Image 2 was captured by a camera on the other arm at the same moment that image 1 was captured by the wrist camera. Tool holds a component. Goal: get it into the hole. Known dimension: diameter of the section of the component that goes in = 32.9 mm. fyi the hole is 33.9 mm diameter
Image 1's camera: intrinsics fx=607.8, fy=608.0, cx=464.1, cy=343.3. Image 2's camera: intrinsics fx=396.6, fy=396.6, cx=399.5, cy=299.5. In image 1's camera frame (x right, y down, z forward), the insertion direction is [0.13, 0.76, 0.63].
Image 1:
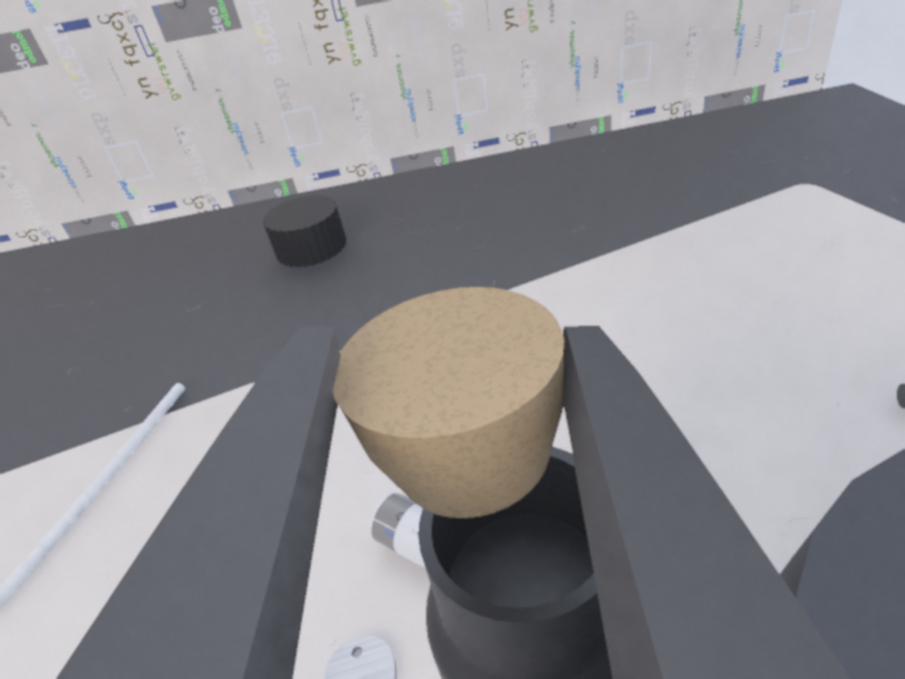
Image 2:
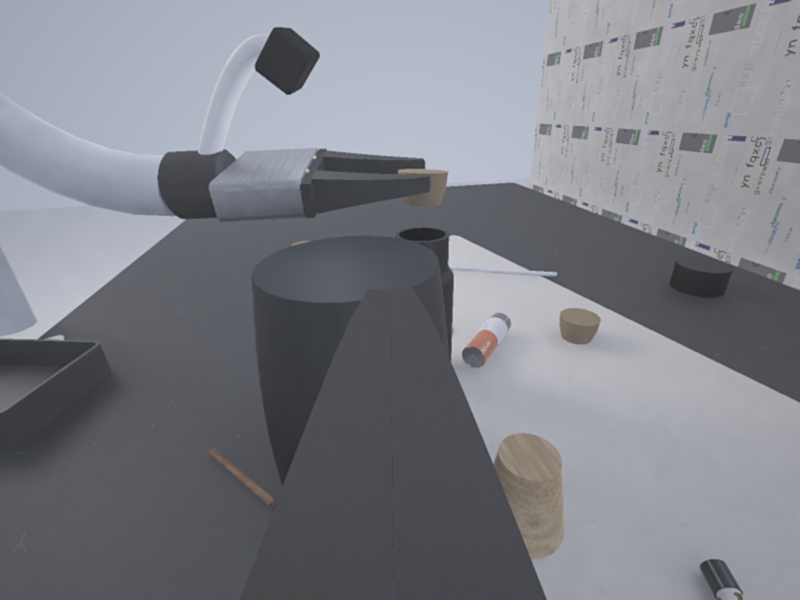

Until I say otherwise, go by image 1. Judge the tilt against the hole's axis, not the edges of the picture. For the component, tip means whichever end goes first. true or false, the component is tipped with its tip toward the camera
true
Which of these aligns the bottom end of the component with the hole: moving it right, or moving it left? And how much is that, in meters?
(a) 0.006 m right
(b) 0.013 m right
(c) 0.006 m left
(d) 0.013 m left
a
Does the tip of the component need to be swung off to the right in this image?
No.
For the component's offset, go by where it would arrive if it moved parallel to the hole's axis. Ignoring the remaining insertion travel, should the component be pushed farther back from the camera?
No.
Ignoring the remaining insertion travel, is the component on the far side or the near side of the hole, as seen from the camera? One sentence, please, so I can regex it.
It is on the far side.
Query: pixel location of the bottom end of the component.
[472, 453]
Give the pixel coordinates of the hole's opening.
[518, 520]
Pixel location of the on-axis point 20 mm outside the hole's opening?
[509, 452]
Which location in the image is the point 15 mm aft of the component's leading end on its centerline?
[455, 387]
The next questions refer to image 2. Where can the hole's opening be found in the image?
[422, 234]
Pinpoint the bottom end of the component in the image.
[421, 203]
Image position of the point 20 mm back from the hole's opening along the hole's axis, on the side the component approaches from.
[422, 206]
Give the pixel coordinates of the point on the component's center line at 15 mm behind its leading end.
[422, 181]
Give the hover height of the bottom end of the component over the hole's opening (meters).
0.020
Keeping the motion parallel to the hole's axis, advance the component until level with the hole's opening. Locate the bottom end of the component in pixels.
[422, 231]
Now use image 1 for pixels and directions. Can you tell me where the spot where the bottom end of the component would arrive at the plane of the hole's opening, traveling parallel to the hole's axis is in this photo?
[485, 522]
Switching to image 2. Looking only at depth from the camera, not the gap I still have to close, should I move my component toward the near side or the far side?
Toward the near side.
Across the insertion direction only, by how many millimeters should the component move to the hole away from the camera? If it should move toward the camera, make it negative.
-6 mm
